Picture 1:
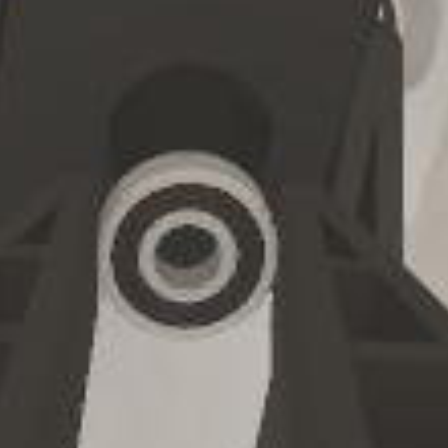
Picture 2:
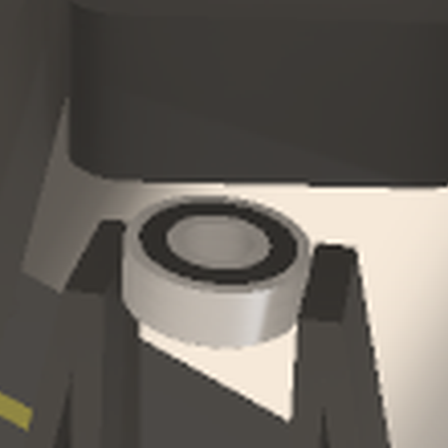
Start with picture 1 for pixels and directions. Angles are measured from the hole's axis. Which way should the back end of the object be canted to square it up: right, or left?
It should be canted left.
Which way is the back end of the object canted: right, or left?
It's canted right.
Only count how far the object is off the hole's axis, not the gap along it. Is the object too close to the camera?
No.
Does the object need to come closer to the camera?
Yes.
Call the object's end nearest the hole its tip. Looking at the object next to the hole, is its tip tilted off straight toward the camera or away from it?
Its tip is tilted off away from the camera.
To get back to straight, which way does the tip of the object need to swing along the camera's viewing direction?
Toward the camera
